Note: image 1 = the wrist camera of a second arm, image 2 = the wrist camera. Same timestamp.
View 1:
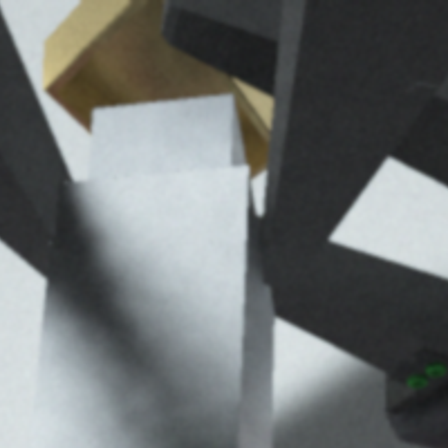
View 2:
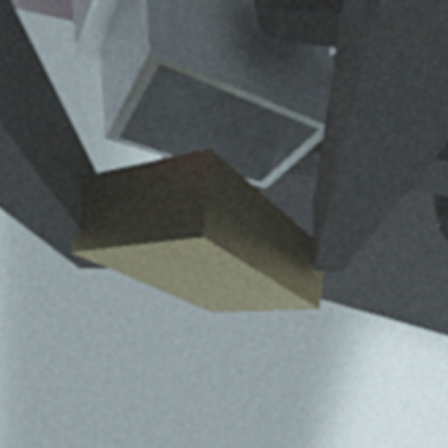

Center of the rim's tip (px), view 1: (188, 184)
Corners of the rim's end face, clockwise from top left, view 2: (149, 51), (333, 128), (265, 188), (104, 138)
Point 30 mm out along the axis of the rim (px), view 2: (227, 300)
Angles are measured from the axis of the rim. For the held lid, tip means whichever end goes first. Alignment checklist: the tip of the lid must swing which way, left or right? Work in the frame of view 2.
left
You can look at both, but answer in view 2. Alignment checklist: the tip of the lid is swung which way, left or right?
right
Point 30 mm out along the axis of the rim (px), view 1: (195, 52)
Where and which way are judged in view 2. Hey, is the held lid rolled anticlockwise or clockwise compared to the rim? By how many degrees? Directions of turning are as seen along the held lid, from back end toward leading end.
27 deg clockwise
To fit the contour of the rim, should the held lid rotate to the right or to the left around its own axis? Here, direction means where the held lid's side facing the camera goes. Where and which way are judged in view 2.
Left
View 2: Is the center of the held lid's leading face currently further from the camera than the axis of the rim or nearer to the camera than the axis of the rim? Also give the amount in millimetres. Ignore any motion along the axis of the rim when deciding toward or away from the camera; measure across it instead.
3.0 mm further
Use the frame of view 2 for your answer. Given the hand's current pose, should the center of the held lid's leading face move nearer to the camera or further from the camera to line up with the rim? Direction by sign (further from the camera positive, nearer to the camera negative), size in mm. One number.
-3.0
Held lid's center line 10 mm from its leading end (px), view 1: (172, 88)
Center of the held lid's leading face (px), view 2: (214, 215)
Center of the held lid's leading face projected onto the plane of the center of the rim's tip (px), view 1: (170, 186)
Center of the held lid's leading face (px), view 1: (174, 126)
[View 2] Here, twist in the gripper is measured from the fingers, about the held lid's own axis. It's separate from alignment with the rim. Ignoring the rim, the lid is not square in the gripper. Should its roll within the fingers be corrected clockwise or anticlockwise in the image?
Clockwise
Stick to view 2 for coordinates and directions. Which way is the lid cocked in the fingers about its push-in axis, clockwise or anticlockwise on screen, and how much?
anticlockwise, 31°
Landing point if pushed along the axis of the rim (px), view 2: (211, 143)
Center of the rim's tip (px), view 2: (219, 133)
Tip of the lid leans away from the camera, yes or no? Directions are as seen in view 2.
No
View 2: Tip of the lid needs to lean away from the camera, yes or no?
Yes
